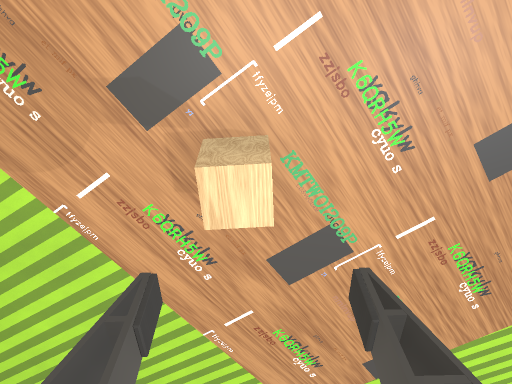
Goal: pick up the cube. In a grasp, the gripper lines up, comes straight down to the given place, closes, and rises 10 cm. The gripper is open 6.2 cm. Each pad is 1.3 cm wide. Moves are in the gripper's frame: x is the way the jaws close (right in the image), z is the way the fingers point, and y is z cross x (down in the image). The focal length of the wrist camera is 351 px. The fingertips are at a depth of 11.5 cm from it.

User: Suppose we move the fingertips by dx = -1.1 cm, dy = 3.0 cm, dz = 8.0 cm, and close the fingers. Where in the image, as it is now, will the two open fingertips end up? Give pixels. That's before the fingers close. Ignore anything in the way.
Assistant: (180, 222) and (290, 219)

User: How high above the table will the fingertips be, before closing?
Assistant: 5.0 cm

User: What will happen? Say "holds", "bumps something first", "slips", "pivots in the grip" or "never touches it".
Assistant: never touches it

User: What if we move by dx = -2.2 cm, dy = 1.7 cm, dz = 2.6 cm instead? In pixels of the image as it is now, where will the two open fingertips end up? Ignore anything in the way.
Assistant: (126, 271) and (275, 268)

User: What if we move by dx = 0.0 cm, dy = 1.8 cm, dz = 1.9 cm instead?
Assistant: (177, 285) and (332, 281)

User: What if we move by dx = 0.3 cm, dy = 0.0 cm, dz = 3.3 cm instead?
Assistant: (185, 227) and (337, 224)

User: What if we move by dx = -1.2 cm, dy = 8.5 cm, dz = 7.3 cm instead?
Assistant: (187, 300) and (286, 298)
